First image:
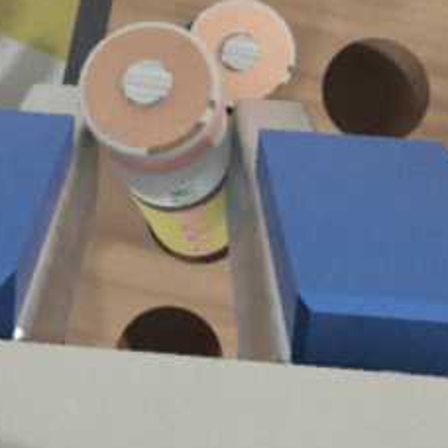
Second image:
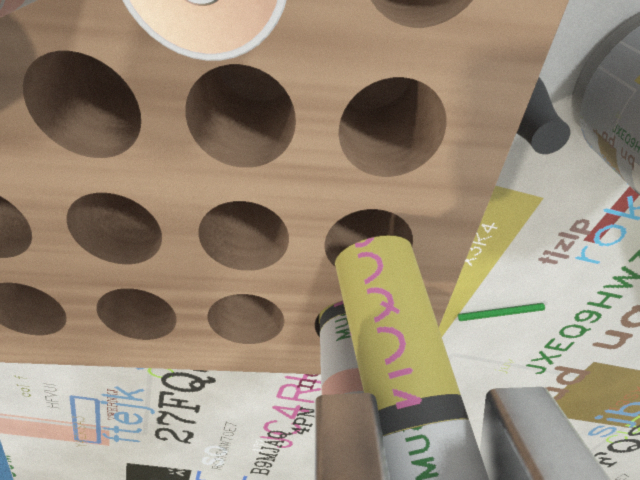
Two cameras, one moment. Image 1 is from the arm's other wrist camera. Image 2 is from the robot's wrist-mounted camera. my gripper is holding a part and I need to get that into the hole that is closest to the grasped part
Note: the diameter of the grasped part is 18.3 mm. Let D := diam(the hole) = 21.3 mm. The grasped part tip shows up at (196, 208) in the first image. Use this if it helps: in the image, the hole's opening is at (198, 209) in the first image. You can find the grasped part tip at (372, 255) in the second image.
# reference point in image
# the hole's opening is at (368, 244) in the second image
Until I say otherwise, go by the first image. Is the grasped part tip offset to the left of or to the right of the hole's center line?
Left
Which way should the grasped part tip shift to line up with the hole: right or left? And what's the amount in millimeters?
Right, 0.6 mm
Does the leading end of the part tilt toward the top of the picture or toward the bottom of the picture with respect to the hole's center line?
Down
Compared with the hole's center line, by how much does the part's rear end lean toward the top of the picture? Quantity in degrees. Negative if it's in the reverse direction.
20
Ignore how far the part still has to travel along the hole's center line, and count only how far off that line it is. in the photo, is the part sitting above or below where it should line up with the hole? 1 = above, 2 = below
1
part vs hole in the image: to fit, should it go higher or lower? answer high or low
low
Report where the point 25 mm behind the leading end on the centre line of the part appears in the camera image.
(181, 172)
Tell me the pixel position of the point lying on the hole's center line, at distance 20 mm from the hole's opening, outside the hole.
(202, 223)
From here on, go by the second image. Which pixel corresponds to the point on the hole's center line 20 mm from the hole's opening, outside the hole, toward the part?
(378, 307)
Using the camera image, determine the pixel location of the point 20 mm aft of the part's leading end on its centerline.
(395, 336)
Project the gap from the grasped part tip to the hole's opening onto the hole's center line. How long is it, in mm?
3.2 mm
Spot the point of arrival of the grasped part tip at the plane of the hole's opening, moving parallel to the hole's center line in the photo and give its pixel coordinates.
(371, 246)
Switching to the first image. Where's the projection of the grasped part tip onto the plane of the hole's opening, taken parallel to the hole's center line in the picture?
(195, 206)
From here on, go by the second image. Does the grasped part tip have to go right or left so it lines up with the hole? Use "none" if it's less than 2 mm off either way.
none
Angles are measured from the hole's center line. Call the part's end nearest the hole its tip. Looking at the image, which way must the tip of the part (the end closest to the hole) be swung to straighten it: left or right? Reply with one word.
right
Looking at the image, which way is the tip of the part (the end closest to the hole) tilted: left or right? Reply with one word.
left
